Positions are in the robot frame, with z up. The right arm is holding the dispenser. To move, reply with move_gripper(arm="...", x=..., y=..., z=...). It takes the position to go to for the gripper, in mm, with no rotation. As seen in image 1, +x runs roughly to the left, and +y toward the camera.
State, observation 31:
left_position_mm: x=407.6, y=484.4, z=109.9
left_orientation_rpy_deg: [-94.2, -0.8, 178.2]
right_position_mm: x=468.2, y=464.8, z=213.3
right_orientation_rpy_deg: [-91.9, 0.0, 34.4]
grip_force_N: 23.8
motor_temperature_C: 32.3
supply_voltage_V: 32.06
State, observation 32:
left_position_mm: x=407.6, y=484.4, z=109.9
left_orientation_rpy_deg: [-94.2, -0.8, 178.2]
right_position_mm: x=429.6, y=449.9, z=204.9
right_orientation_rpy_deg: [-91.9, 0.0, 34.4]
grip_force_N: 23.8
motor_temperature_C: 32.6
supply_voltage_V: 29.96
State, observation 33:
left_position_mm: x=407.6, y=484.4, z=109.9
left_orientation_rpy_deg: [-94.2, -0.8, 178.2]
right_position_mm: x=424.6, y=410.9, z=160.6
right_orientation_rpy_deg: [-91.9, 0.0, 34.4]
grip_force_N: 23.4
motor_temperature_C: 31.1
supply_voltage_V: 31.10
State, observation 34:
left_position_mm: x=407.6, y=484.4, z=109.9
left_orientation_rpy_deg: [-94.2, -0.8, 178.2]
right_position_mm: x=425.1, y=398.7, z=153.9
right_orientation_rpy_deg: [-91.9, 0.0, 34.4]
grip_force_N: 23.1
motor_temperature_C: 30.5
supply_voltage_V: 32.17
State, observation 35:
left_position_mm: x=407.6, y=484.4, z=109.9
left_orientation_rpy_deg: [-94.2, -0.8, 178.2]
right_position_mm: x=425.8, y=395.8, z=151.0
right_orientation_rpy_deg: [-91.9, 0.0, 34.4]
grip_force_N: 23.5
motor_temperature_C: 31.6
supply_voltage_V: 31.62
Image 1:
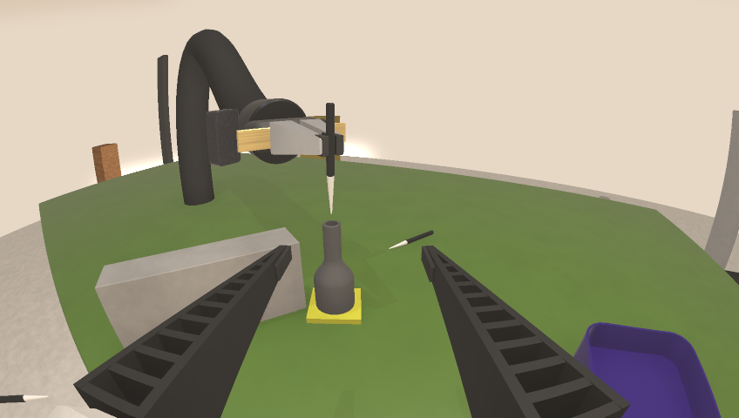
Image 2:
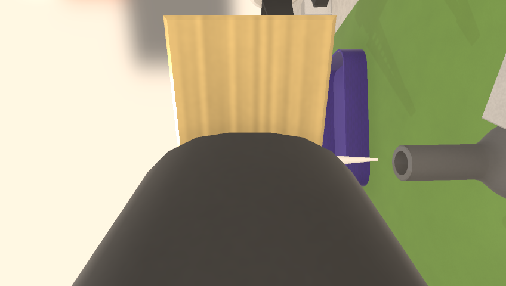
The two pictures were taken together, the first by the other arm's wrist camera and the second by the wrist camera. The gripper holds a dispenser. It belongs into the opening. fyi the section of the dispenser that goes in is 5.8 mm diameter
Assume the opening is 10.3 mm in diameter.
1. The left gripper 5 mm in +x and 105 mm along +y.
move_gripper(arm="left", x=412.6, y=589.4, z=109.9)
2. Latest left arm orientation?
[-94.2, -0.8, 178.2]
